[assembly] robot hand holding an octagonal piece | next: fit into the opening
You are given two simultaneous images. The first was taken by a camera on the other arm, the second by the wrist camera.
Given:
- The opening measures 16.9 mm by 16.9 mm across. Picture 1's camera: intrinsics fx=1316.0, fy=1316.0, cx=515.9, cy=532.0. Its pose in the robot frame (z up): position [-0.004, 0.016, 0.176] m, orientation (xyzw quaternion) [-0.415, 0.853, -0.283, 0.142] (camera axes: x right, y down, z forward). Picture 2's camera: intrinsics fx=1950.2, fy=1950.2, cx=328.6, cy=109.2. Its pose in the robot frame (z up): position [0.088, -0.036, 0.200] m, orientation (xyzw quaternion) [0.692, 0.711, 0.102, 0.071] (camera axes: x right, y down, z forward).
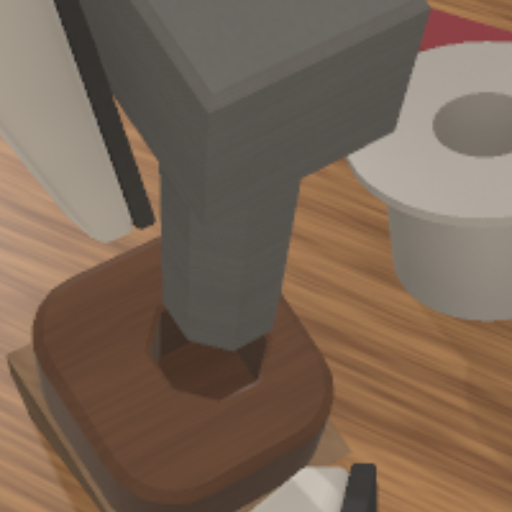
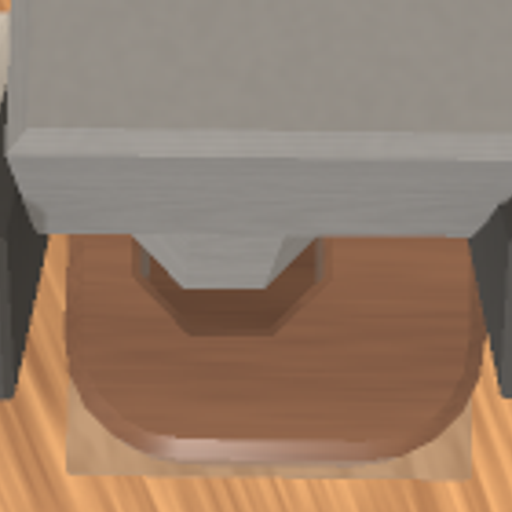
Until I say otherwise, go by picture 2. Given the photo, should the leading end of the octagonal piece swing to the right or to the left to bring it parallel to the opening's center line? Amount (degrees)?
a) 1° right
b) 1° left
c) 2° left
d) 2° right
d
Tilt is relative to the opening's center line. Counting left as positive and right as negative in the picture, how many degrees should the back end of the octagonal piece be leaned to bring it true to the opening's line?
2°
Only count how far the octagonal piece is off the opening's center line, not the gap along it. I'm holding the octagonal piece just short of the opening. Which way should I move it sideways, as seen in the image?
Right.
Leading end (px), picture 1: (222, 296)
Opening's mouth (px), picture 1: (209, 344)
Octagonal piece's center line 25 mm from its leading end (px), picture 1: (229, 216)
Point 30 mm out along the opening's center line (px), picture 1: (219, 257)
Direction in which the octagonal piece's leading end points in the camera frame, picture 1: [-0.24, 0.24, 0.94]
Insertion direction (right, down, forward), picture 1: [-0.26, 0.26, 0.93]
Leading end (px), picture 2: (224, 194)
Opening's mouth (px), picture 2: (233, 235)
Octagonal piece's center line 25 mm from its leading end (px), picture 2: (236, 132)
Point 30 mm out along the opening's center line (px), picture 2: (233, 179)
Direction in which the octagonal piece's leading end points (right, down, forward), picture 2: [-0.08, 0.22, 0.97]
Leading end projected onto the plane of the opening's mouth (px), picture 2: (225, 227)
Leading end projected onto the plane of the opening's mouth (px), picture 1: (216, 346)
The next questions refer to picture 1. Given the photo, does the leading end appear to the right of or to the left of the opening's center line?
Right
